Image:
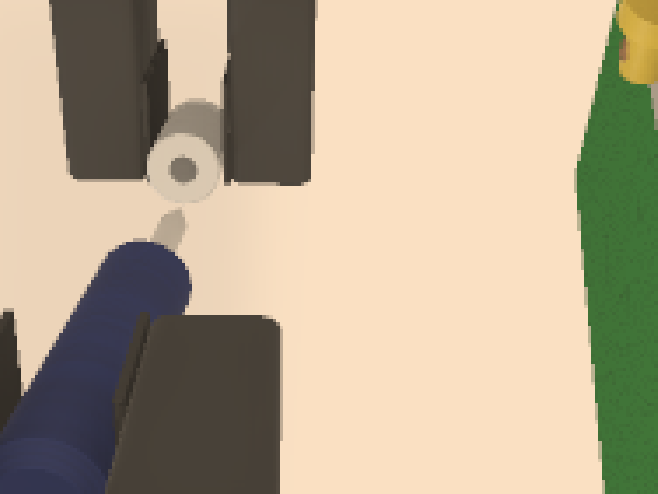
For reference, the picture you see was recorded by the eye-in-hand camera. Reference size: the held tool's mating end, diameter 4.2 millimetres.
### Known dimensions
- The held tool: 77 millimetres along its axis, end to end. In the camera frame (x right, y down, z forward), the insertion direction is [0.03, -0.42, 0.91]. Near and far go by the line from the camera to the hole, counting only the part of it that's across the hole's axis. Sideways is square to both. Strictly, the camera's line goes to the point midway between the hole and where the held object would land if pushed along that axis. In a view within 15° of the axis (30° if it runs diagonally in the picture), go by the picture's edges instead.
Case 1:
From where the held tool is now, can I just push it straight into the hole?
No. Tilt the held tool's rear end 2 degrees right, pivoting on its tip. Move the held tool 1.9 mm left and 4.3 mm towards the camera. Then slide it straight in.
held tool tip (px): (180, 210)
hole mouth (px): (183, 170)
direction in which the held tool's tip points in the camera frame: [0.07, -0.43, 0.90]
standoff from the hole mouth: 6.2 mm
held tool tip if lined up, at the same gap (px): (178, 182)
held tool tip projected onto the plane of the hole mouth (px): (185, 196)
